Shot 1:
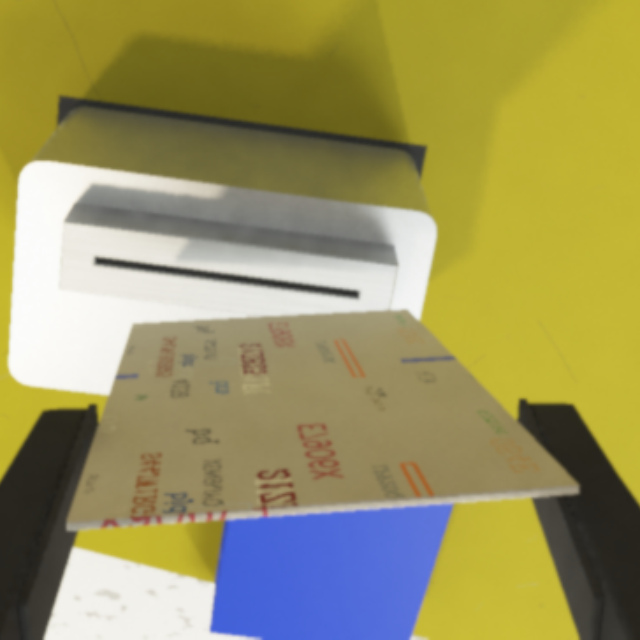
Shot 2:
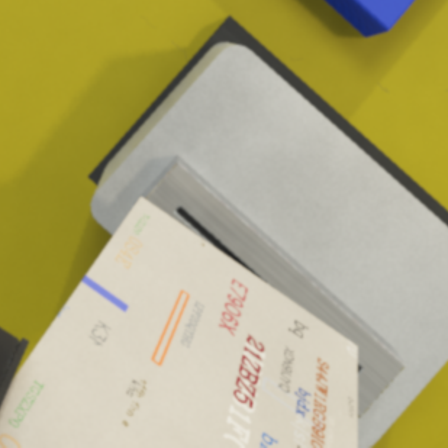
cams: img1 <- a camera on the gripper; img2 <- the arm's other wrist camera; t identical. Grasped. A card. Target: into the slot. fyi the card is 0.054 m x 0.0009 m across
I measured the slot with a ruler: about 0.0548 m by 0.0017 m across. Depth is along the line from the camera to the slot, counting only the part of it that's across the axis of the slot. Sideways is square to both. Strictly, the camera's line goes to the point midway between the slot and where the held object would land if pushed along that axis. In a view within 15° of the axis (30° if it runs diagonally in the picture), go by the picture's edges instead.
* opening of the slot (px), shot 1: [227, 278]
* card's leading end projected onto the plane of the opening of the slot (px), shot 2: [241, 256]
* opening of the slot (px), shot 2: [269, 290]
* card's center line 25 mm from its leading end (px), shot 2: [227, 338]
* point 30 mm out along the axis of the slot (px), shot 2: [291, 345]

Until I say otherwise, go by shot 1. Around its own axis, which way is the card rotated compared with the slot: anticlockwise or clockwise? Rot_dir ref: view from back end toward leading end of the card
anticlockwise

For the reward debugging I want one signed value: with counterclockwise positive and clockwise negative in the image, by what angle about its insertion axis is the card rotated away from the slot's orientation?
9°
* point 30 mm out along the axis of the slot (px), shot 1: [214, 357]
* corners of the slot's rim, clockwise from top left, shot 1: [98, 257], [356, 291], [354, 298], [97, 265]
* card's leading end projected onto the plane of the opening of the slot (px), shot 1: [273, 291]
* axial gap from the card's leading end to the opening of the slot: 11 mm
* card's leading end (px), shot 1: [272, 317]
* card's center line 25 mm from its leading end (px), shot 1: [282, 351]
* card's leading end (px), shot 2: [246, 271]

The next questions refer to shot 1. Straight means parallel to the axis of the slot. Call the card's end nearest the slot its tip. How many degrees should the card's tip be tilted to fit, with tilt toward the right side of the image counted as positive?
4°

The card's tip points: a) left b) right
a

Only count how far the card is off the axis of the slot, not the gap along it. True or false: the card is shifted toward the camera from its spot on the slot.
False

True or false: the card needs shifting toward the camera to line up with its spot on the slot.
True

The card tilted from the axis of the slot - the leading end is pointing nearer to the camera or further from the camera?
further

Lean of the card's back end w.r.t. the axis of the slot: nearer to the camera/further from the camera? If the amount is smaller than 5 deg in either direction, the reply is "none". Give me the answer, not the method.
nearer

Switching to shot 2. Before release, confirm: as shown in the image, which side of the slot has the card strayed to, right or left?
Left

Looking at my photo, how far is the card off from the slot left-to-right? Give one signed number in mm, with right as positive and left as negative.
-3 mm
